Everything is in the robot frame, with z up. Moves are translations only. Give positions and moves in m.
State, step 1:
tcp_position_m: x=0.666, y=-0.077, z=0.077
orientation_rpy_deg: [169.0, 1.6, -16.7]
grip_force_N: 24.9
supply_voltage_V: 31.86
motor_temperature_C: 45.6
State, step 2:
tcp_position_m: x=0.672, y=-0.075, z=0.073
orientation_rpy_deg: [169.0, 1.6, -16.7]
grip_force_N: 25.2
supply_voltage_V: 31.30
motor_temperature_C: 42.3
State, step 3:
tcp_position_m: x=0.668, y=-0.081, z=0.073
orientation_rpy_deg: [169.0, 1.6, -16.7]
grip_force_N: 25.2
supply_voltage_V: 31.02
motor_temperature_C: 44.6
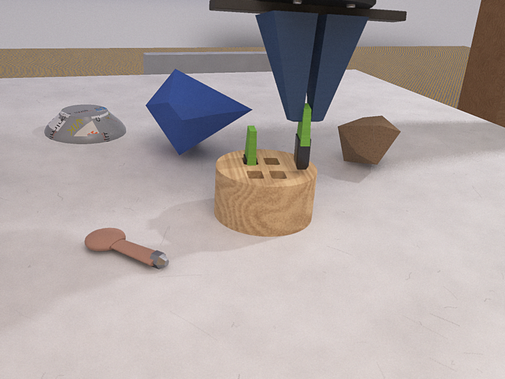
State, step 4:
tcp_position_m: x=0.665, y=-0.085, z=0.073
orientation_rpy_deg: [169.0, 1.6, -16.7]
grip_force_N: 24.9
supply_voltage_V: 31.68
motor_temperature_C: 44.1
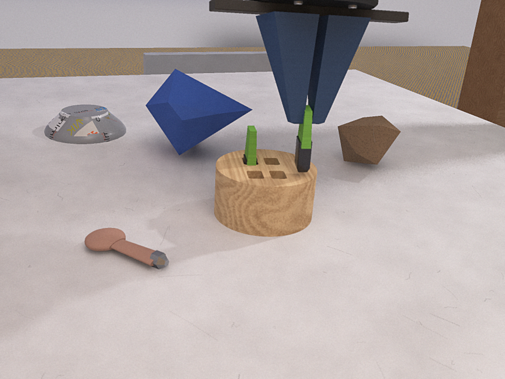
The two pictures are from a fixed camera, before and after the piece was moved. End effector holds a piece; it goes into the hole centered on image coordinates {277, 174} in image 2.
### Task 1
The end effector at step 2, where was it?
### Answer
x=0.672, y=-0.075, z=0.073

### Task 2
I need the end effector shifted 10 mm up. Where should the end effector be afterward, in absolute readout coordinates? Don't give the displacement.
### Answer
x=0.665, y=-0.085, z=0.083
